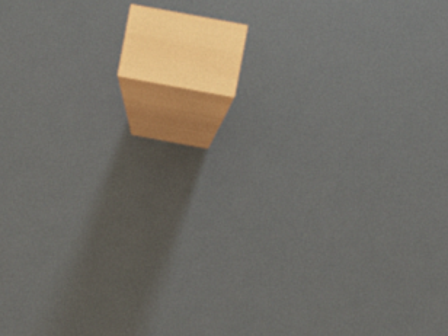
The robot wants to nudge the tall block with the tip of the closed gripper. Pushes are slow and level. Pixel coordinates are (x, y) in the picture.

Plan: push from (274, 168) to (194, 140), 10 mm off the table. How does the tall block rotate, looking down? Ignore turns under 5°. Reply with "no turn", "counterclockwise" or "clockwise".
clockwise
